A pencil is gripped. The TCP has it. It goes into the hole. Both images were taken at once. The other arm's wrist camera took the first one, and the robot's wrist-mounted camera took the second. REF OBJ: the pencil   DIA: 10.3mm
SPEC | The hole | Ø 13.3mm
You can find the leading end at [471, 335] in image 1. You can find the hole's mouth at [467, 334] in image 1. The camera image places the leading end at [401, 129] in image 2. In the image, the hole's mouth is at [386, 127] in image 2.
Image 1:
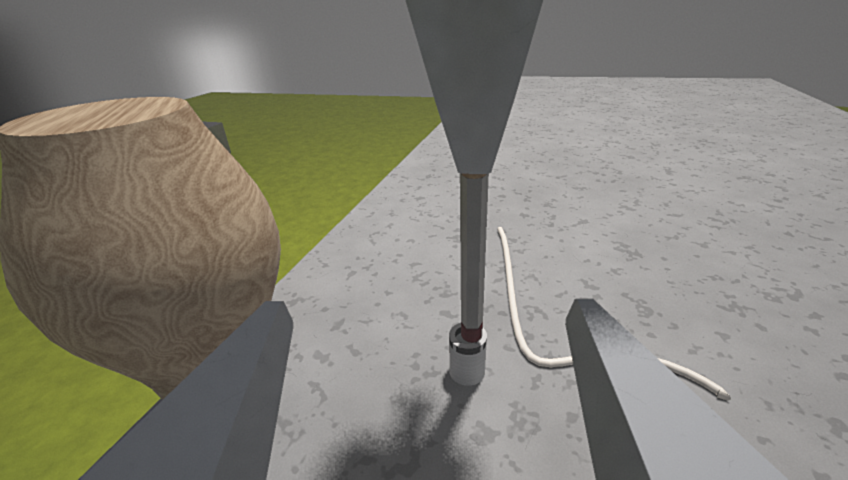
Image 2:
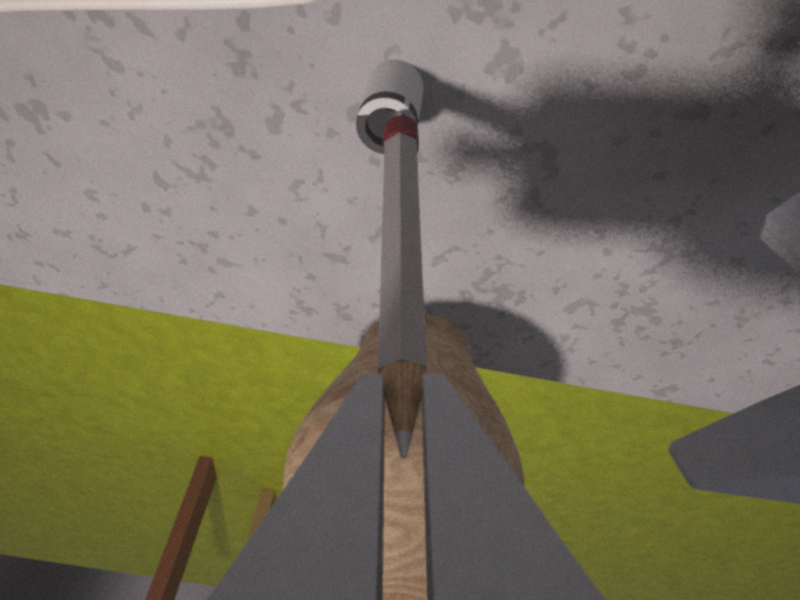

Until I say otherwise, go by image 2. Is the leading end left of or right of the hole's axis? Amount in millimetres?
Right, 4.4 mm

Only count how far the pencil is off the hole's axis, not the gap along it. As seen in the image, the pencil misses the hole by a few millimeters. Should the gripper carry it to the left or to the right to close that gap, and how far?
To the left, 4.4 mm

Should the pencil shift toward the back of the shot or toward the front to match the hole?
Toward the back

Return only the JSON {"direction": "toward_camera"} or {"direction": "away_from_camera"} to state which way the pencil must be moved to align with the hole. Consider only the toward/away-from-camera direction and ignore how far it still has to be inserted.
{"direction": "away_from_camera"}

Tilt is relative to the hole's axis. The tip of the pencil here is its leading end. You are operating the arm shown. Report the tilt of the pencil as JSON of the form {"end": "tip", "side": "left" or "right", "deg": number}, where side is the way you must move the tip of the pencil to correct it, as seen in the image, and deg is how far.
{"end": "tip", "side": "right", "deg": 6}

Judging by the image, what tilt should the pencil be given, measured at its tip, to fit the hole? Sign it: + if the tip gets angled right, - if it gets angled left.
6°

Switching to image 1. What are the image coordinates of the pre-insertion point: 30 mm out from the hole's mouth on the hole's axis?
[468, 286]

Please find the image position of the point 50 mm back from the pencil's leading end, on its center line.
[472, 255]

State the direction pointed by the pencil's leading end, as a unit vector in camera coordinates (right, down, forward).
[0.06, 0.80, 0.60]

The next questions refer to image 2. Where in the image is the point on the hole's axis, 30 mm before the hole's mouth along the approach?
[373, 185]

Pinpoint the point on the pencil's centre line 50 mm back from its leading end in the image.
[401, 241]

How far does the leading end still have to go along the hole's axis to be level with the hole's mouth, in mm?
4.2 mm

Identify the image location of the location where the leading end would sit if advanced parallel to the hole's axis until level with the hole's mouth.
[402, 122]

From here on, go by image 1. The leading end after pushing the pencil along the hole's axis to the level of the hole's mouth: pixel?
[471, 342]
